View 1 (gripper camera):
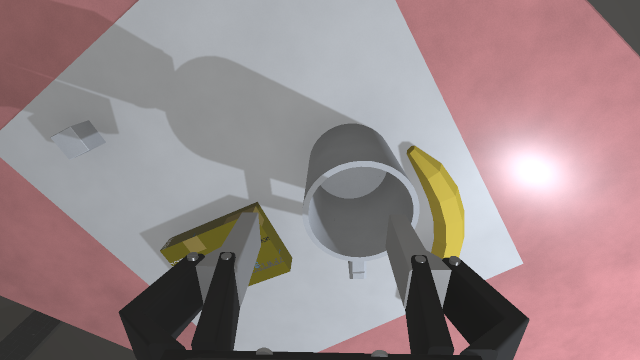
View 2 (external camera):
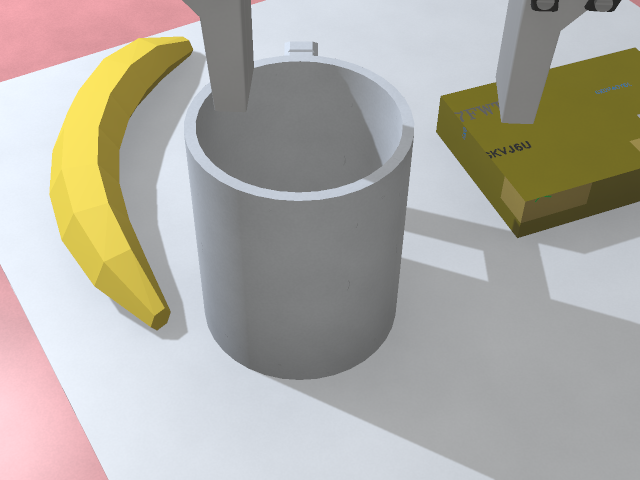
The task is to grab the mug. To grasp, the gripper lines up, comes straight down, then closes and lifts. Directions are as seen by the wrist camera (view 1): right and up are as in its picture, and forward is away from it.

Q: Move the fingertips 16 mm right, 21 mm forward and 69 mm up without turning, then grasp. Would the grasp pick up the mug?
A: No.

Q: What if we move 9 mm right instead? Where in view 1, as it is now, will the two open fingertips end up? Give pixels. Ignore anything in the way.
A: (275, 229) and (403, 231)

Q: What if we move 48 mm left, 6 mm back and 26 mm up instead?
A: (173, 185) and (304, 186)
